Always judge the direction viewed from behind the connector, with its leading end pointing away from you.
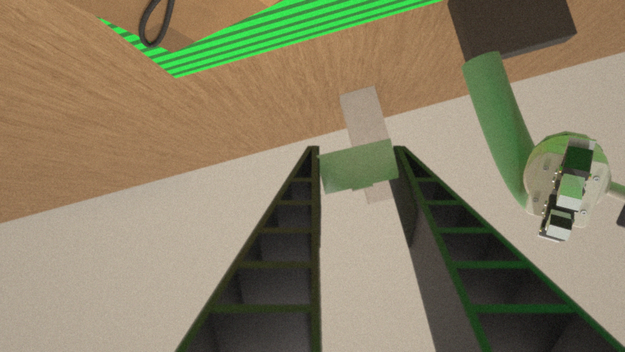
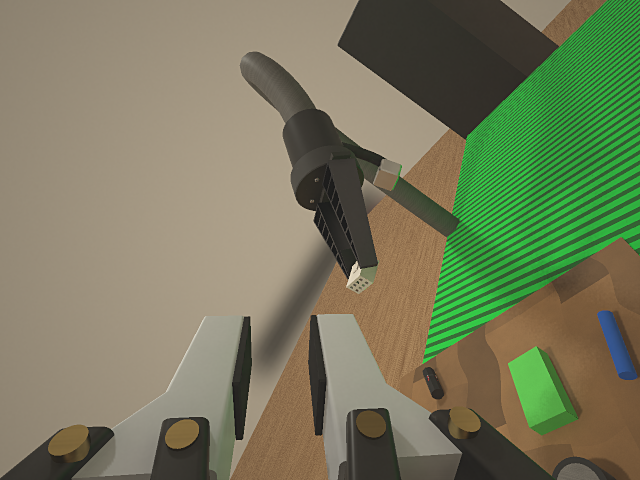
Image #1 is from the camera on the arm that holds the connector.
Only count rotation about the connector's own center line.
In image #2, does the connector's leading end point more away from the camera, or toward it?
Toward
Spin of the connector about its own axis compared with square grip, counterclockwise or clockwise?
Counterclockwise
